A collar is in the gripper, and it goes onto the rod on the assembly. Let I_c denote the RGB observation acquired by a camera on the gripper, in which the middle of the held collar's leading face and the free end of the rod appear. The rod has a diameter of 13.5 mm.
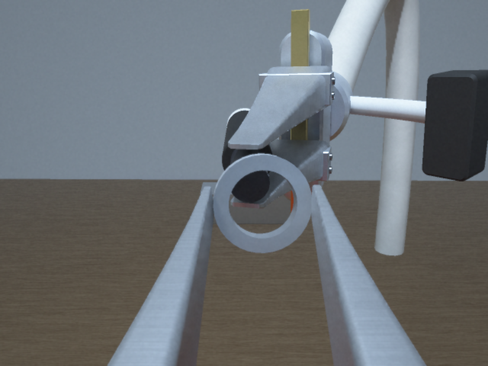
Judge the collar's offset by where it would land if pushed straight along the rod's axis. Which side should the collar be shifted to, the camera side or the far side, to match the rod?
The camera side, 6 mm.

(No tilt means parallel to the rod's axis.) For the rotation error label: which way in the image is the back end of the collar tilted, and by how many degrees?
Right, 5°

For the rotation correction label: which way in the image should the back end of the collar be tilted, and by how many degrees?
Left, 5°

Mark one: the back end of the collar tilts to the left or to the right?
right

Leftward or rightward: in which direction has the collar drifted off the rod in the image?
Rightward

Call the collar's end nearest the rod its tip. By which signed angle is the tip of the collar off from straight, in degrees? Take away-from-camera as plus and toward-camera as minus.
+9°

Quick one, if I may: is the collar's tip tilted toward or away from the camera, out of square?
Away
